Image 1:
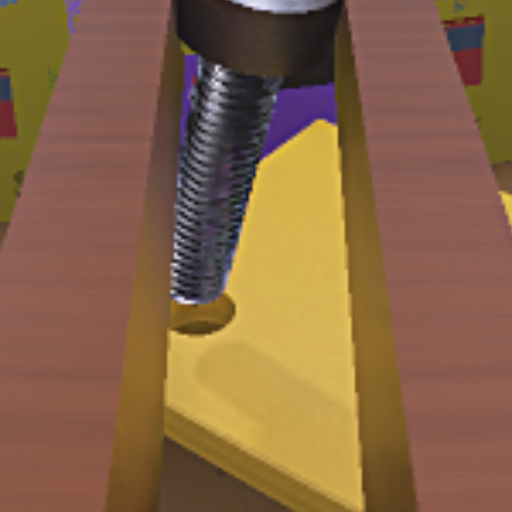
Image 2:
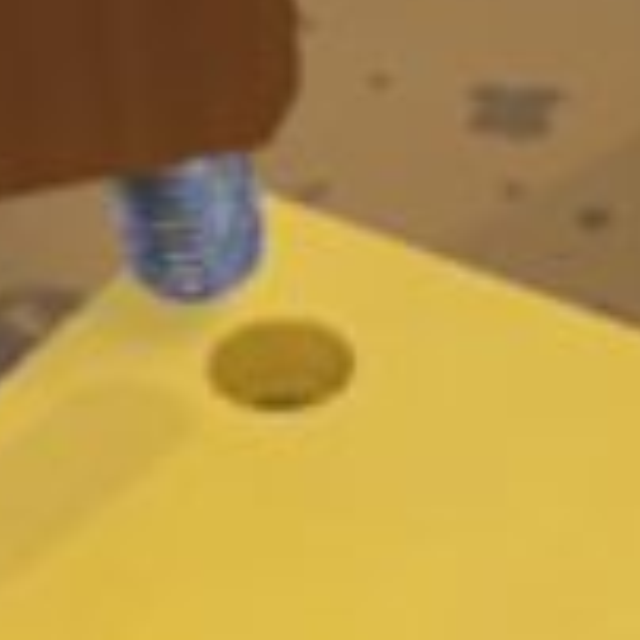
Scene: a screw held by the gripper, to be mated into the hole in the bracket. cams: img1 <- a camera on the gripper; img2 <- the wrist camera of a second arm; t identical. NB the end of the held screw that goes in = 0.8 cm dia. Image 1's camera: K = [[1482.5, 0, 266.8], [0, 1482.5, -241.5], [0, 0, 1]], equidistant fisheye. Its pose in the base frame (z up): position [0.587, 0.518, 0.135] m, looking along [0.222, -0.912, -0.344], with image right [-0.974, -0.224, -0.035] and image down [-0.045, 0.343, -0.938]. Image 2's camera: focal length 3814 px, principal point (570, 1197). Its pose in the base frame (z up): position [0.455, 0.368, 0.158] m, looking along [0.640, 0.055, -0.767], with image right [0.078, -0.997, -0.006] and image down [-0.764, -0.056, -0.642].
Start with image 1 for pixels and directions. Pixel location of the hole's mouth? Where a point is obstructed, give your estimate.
(197, 310)
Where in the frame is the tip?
(189, 280)
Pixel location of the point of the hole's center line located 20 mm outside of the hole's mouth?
(185, 166)
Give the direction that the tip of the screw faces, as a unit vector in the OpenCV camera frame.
[-0.20, 0.88, 0.43]
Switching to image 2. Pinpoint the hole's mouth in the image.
(281, 364)
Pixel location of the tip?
(196, 250)
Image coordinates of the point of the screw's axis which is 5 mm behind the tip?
(181, 188)
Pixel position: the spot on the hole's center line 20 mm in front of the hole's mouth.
(256, 54)
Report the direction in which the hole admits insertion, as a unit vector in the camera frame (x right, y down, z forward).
[0.01, 0.64, 0.77]
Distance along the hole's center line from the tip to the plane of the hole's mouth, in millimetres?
8 mm
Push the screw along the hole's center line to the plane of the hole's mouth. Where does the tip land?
(207, 369)
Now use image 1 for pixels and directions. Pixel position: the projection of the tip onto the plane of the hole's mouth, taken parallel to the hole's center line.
(194, 335)
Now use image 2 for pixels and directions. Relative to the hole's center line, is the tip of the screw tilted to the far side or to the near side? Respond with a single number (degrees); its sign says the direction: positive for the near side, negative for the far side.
-14
